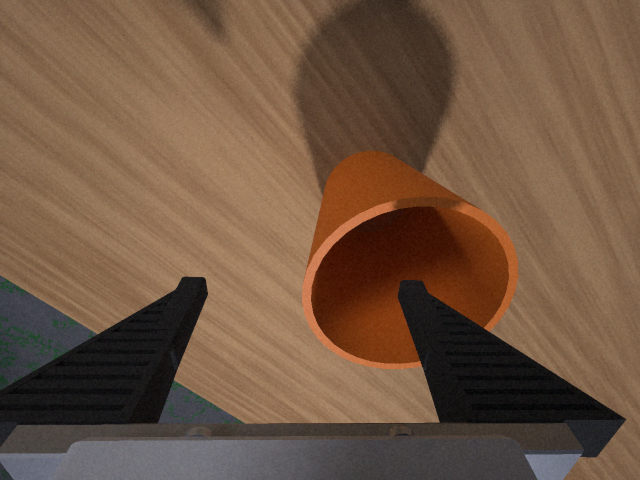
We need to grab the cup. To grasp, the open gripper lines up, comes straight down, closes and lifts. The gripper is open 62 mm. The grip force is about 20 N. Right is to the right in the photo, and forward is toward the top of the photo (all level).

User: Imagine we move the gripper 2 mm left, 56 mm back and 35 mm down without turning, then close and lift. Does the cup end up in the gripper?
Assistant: No

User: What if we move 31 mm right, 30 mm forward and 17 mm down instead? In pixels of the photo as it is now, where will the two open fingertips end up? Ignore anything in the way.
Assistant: [301, 178] and [489, 183]

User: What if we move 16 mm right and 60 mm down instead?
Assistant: [273, 208] and [402, 211]
